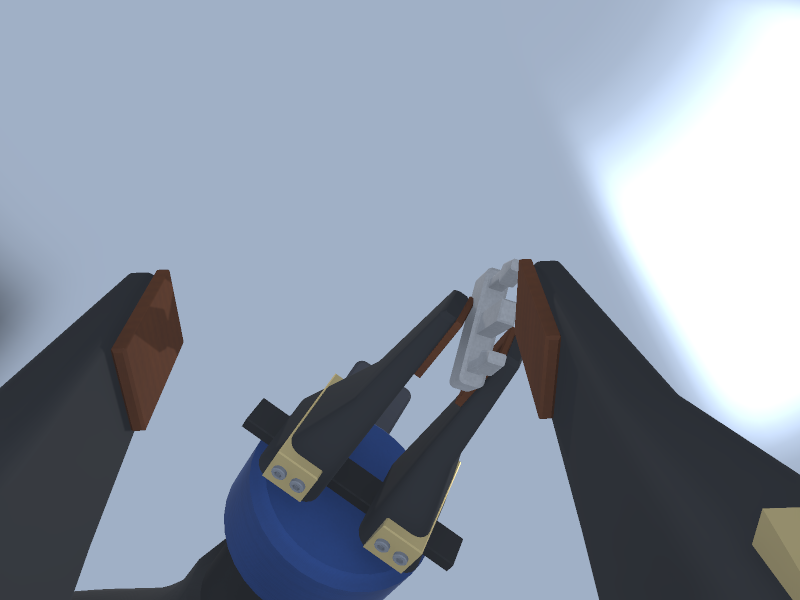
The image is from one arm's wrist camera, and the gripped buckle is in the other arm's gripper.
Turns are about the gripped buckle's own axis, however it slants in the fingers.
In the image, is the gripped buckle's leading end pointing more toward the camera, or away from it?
Toward
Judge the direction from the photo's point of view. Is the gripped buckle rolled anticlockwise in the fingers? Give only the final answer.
Yes
